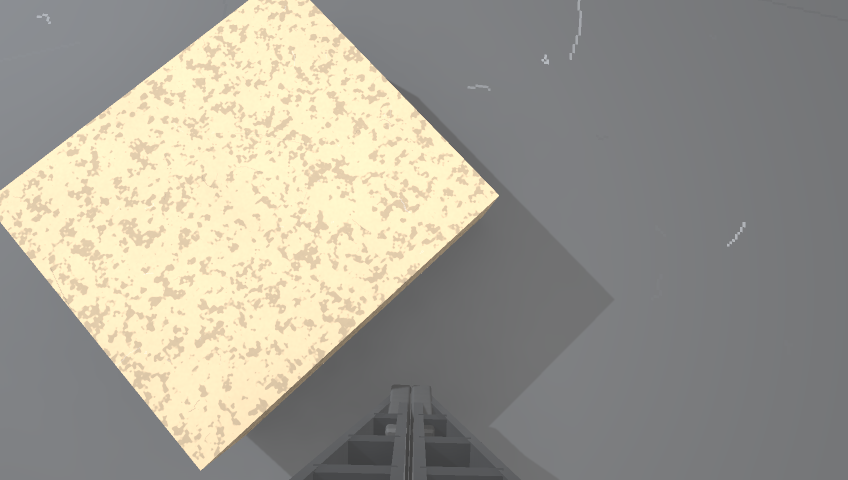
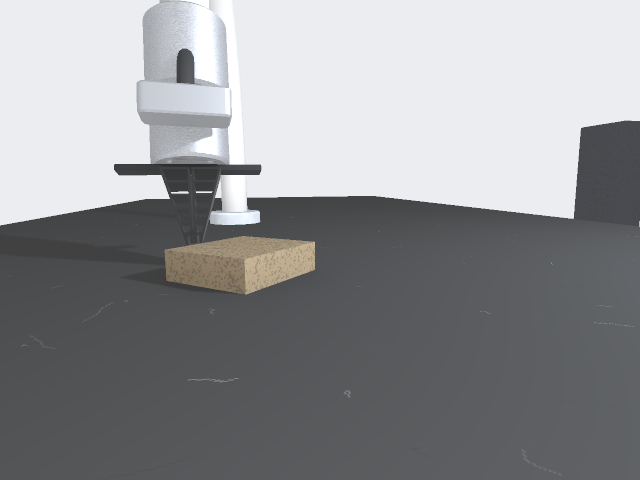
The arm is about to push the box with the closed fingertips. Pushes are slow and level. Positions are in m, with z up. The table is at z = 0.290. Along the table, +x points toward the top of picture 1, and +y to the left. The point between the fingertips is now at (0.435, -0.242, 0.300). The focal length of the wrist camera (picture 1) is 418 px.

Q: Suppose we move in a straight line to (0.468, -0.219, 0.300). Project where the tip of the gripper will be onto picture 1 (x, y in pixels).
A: (319, 288)

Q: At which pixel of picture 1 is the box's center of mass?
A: (264, 210)

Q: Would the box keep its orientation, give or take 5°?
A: Yes.

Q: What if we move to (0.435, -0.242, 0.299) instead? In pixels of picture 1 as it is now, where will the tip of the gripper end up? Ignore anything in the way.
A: (410, 421)

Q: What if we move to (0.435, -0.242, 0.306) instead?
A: (409, 430)
